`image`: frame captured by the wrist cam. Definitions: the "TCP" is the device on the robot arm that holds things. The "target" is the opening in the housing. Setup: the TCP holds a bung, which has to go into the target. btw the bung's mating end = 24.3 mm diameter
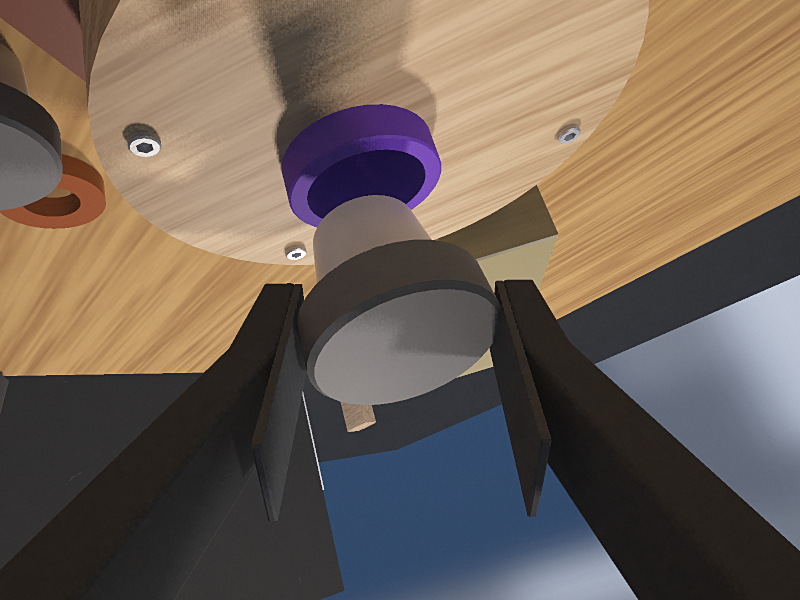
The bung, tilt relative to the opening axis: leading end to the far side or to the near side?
Far side
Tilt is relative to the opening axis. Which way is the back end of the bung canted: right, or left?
It's canted right.
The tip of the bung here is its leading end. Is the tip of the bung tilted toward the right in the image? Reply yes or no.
no
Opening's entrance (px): (367, 189)
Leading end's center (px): (365, 236)
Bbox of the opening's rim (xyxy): [307, 149, 425, 223]
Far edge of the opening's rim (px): (375, 219)
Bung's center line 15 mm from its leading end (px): (386, 293)
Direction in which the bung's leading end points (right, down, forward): [-0.30, -0.75, 0.59]
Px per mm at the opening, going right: 5.0
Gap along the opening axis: 10 mm
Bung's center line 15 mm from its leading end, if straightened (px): (385, 305)
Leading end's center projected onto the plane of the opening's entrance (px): (353, 195)
